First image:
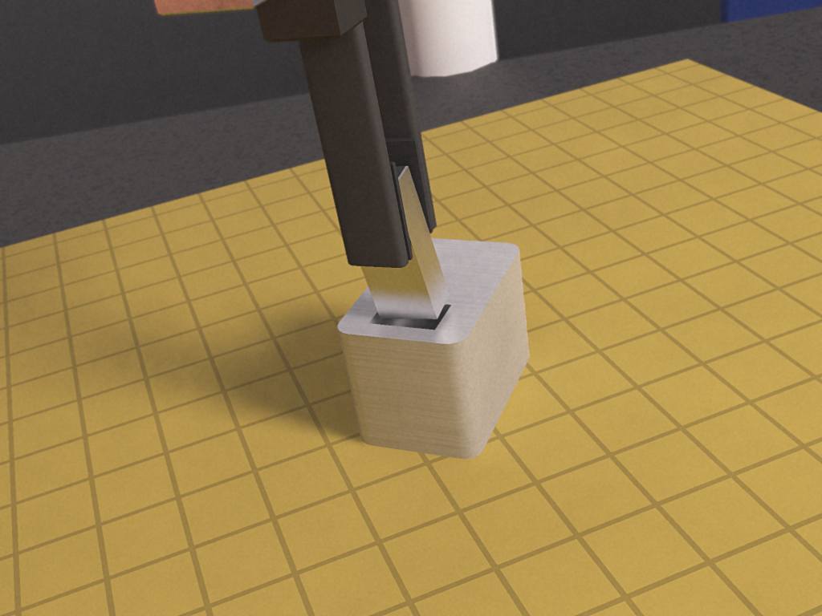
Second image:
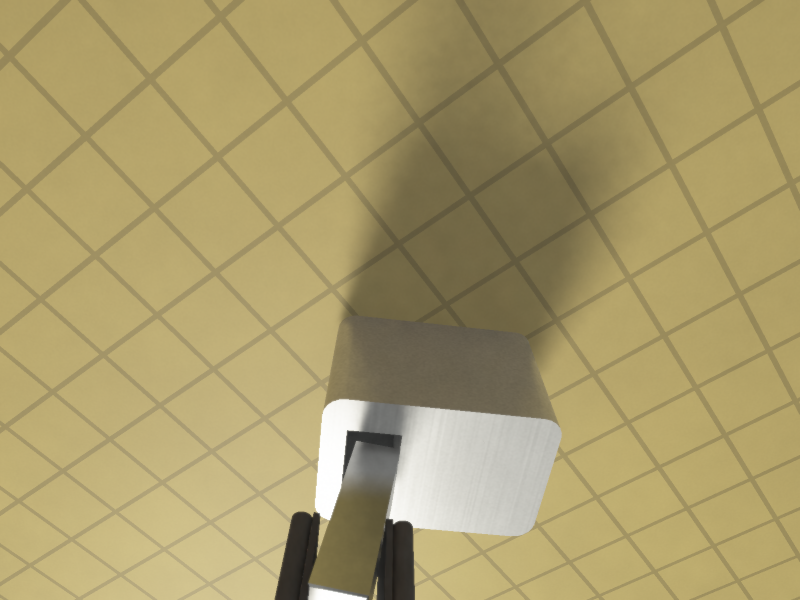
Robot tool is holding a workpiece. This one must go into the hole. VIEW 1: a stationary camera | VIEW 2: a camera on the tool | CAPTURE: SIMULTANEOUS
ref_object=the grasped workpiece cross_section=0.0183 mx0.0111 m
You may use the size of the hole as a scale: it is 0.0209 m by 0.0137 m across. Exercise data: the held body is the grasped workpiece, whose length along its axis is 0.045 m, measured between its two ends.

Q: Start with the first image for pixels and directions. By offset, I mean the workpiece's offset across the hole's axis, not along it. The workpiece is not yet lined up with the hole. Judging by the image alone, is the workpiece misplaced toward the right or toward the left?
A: Toward the right

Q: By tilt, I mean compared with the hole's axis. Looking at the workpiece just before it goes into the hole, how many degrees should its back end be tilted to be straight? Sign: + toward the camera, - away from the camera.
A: -5°

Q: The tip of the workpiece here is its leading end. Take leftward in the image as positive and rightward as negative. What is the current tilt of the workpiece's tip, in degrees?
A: -8°

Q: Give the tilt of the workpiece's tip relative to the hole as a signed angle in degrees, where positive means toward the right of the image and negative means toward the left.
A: +8°
